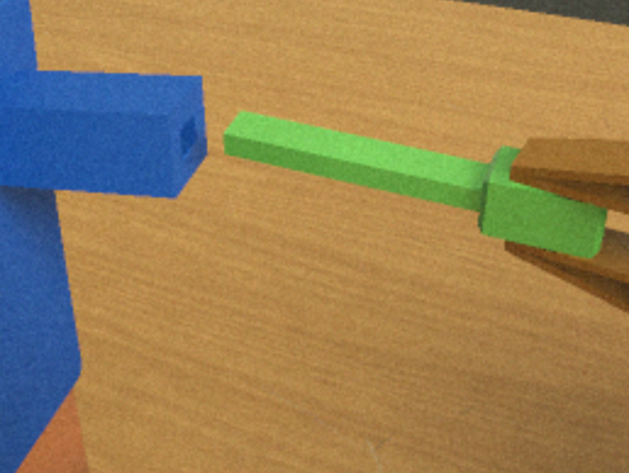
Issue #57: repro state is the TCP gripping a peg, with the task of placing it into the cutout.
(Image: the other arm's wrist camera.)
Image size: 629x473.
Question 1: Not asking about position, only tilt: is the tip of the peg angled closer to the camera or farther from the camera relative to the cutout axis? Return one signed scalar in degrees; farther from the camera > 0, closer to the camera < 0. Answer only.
4
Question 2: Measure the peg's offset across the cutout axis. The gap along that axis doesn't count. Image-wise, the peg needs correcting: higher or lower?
Lower
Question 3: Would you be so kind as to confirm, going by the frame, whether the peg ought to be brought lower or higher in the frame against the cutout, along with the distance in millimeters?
Lower, 1 mm
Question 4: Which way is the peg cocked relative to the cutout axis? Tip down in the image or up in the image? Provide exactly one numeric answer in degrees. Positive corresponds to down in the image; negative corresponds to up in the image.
-9
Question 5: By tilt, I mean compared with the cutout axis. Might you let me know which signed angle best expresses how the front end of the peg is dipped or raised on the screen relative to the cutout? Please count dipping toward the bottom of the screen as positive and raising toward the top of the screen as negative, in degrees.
-9°
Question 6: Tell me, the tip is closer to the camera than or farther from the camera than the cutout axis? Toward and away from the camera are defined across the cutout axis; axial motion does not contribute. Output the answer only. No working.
closer
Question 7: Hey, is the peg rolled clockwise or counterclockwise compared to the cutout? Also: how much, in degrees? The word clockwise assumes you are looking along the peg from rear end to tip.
counterclockwise, 10 degrees
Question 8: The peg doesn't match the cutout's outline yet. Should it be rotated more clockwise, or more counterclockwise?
It should be rotated more clockwise.
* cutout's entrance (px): [189, 135]
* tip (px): [232, 132]
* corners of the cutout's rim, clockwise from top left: [195, 112], [197, 139], [182, 159], [180, 131]
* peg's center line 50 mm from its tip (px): [542, 200]
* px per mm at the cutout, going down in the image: 6.1
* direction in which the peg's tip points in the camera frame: [-0.93, -0.20, 0.31]
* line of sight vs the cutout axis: 72 degrees
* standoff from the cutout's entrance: 8 mm
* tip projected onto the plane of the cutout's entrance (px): [184, 129]
